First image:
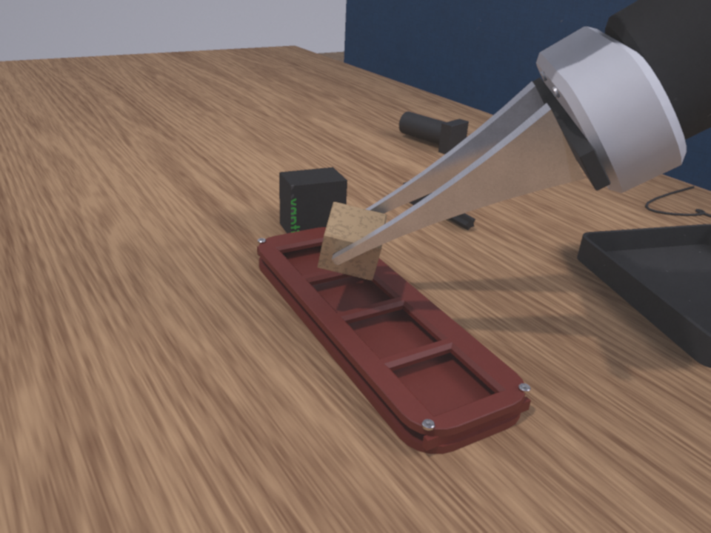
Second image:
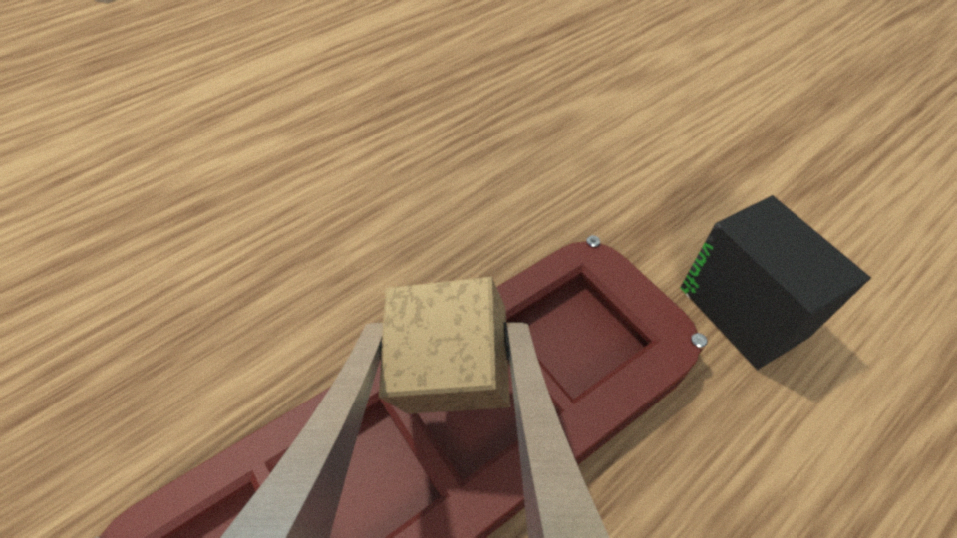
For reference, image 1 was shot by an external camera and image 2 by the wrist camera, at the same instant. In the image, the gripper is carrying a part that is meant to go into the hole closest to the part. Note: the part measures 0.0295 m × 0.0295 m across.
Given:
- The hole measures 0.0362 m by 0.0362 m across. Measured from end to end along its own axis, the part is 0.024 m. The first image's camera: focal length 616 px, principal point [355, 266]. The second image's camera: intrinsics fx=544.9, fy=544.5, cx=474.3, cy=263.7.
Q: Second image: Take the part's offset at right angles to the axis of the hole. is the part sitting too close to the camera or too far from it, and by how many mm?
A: too far from the camera, 2.4 mm
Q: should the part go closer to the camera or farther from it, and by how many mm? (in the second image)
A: closer to the camera, 2.4 mm
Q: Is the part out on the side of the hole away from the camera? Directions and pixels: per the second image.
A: Yes
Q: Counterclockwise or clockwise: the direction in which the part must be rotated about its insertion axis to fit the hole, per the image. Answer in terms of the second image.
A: counterclockwise
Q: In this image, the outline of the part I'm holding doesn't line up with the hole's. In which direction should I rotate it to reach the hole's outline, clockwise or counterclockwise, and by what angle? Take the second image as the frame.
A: Counterclockwise, 35°.
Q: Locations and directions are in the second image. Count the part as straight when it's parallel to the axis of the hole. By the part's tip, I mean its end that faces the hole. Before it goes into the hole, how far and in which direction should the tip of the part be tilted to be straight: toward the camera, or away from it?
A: 10° toward the camera
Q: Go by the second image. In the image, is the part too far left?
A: Yes
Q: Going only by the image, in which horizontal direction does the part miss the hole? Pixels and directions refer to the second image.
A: Leftward
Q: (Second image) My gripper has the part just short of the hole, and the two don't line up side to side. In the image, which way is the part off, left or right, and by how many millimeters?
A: Left, 5.4 mm
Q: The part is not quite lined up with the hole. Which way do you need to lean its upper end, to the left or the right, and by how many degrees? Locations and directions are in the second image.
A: To the right, 12°
